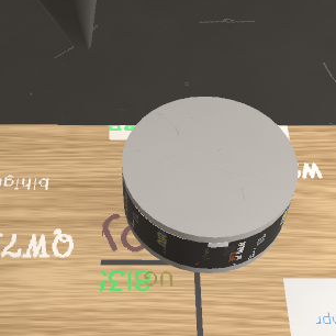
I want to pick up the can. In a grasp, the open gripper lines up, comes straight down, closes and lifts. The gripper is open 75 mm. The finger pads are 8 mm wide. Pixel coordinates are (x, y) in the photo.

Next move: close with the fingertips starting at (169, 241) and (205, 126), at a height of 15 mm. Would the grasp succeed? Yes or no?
No
